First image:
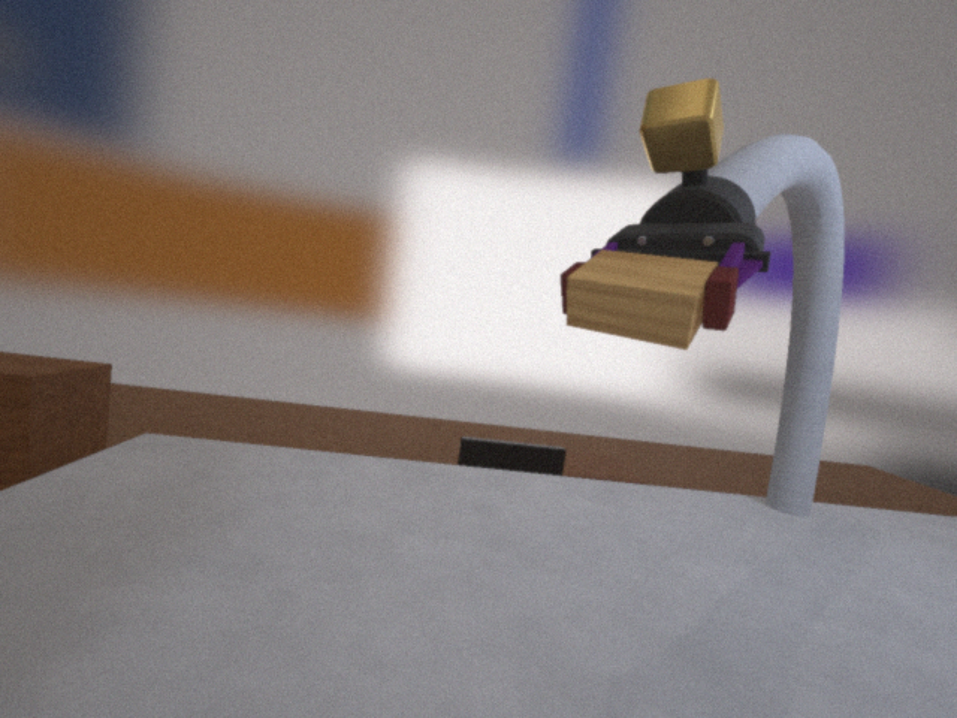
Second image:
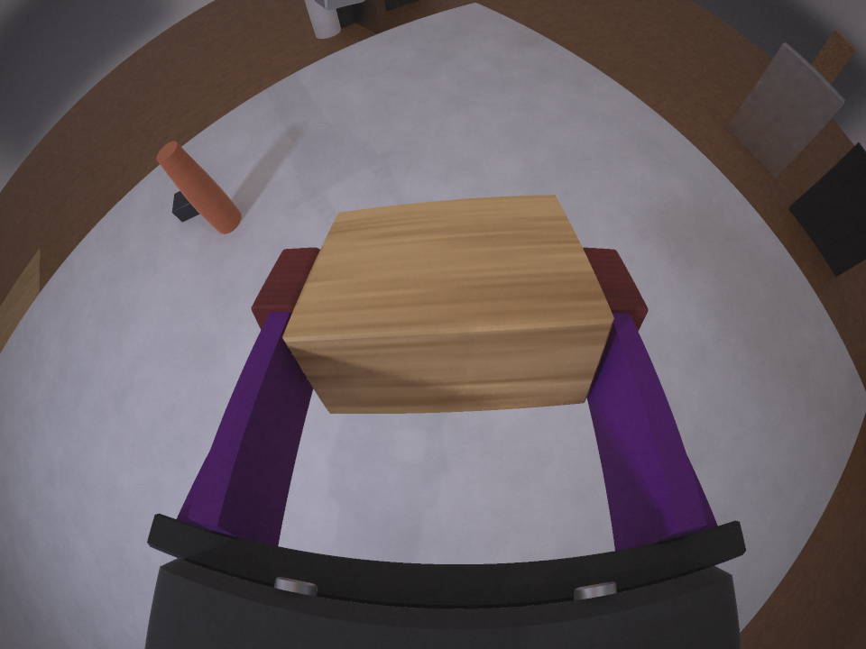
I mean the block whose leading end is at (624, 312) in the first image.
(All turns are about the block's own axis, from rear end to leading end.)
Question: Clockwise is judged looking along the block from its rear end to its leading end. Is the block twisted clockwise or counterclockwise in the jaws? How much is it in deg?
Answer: Counterclockwise, 5 deg
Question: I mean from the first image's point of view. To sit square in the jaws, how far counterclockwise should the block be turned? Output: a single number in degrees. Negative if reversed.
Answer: 5
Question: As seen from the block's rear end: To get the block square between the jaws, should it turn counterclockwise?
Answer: No
